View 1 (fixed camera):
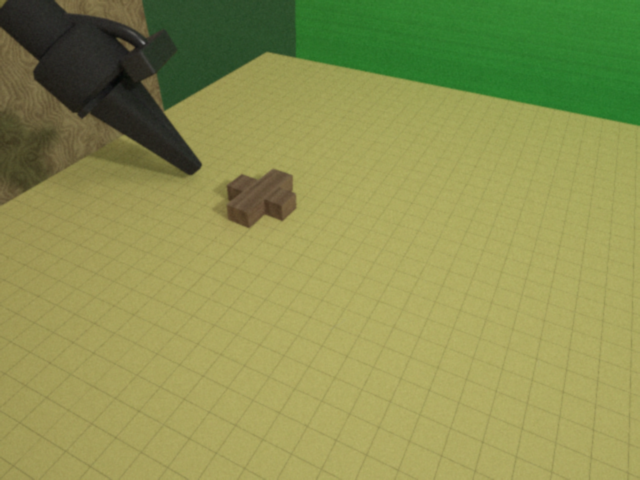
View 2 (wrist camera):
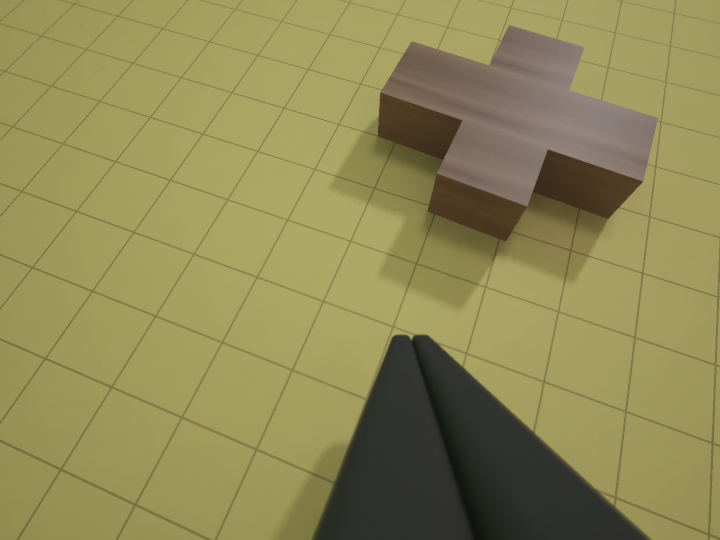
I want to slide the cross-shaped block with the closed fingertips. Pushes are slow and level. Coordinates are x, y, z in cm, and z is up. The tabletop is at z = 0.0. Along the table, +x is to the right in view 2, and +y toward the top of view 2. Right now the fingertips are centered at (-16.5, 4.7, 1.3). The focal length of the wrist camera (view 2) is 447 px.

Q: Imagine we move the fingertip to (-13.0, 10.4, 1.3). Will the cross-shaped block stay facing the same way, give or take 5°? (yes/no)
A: no

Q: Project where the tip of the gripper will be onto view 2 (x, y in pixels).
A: (519, 172)

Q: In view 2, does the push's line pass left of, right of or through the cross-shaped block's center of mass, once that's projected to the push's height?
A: Right of it

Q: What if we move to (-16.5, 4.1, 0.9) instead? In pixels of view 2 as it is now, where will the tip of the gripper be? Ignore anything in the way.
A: (408, 395)
